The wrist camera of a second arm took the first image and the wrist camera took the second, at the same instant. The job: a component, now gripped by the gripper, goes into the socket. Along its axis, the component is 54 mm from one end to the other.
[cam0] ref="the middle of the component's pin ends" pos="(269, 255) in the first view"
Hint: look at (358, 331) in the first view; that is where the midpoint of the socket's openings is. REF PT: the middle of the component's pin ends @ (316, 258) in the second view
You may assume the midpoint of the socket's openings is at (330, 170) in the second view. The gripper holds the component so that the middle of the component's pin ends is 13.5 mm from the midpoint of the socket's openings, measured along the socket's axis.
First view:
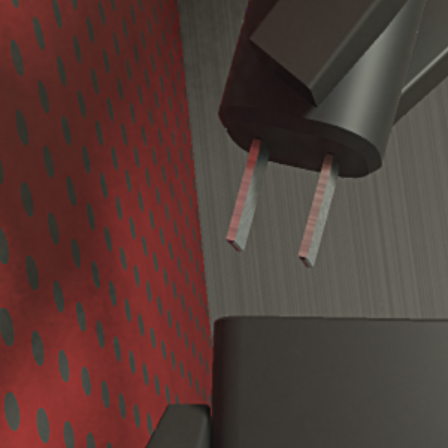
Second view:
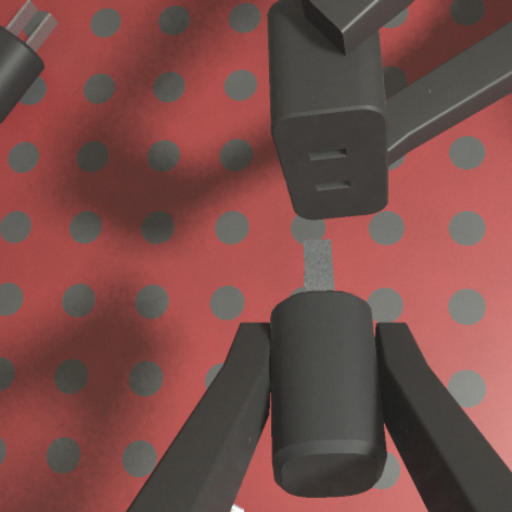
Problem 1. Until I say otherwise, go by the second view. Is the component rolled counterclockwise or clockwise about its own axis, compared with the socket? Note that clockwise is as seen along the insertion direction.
clockwise
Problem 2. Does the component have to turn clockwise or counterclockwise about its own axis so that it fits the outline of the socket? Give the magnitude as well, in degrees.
counterclockwise, 8°
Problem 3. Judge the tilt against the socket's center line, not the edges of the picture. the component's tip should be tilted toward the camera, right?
yes
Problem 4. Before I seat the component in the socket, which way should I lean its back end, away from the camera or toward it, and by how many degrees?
Away from the camera, by 14 degrees.
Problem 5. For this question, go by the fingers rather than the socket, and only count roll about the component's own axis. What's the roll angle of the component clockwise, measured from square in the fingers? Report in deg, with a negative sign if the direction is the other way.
-1
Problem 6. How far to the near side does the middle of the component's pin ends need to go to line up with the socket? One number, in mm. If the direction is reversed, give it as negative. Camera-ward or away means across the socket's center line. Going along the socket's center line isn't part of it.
15.6
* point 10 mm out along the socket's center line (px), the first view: (359, 269)
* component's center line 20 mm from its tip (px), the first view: (300, 141)
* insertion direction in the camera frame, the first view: [-0.02, 1.00, -0.04]
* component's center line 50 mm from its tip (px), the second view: (328, 459)
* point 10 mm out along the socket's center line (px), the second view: (333, 211)
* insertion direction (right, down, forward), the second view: [-0.04, -0.95, 0.31]
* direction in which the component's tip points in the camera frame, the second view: [-0.04, -0.85, 0.53]
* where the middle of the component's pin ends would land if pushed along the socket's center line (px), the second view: (313, 207)
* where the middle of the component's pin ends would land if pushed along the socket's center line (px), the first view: (267, 334)
